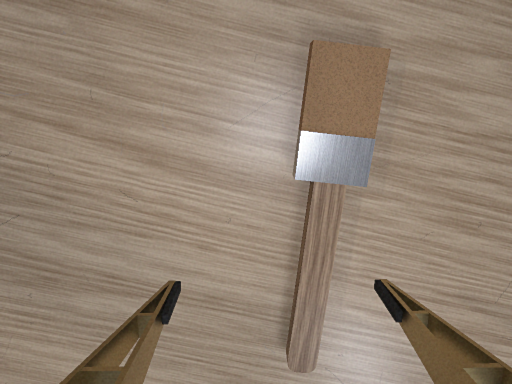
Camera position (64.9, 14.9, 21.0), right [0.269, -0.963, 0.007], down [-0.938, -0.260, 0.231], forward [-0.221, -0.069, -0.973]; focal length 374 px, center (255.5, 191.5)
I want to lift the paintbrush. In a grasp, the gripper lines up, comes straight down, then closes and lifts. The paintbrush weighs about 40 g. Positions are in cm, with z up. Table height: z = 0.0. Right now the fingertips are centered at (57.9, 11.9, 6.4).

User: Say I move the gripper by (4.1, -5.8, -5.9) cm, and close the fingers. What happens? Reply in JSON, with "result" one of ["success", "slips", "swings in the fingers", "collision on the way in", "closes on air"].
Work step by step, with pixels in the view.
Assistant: Open fingertips: (317, 197) and (462, 196)
Their height above the table: 0.6 cm
Way in: a finger hits the paintbrush at (318, 197).
Answer: {"result": "collision on the way in"}
